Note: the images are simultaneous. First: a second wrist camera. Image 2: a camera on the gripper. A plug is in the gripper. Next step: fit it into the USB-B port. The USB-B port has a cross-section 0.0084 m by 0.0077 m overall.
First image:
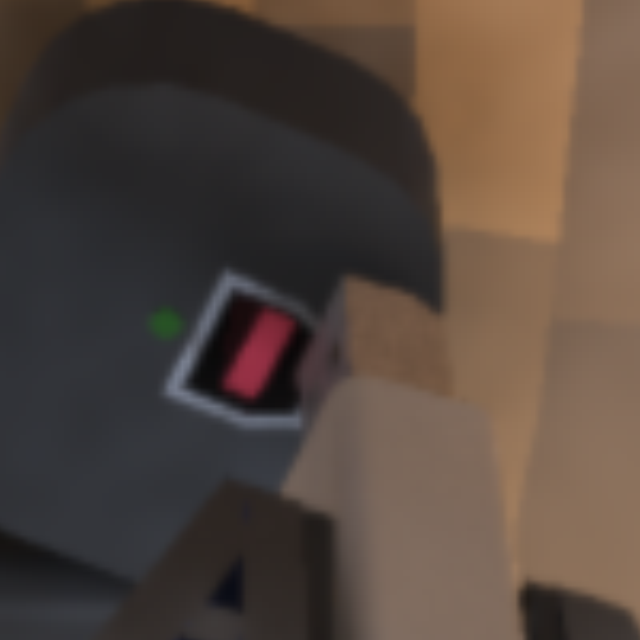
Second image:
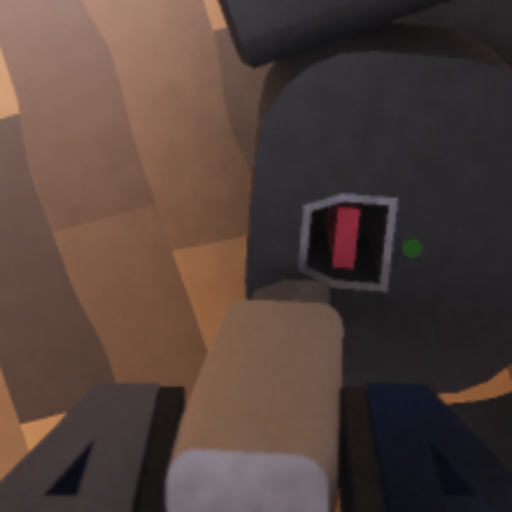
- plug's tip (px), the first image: (374, 336)
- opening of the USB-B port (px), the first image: (259, 359)
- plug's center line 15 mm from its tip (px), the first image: (387, 493)
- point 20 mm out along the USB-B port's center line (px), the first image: (249, 526)
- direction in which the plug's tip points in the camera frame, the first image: [-0.04, -0.69, 0.73]
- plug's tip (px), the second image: (291, 319)
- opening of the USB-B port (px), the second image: (346, 241)
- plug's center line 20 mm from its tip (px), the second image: (273, 412)
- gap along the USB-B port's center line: 3.9 mm
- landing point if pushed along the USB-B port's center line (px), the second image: (290, 300)
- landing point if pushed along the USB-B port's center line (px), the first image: (373, 306)
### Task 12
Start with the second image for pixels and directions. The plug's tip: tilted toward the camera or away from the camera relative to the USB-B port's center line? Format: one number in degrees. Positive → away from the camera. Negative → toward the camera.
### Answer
8
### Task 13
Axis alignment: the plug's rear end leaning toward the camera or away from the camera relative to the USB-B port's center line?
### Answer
toward
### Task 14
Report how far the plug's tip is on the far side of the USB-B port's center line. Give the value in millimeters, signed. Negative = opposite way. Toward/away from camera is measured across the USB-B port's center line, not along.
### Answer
5.7
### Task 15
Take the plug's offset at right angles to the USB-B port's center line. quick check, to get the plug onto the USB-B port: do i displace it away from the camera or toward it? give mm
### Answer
toward the camera, 5.7 mm
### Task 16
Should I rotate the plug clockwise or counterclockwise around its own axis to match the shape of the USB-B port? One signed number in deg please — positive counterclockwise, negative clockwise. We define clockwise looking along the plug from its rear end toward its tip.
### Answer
-5
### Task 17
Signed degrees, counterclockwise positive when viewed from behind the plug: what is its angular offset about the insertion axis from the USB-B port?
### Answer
+5
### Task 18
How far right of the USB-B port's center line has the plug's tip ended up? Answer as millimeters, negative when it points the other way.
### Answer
-6.3
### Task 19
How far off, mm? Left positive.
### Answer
6.3 mm
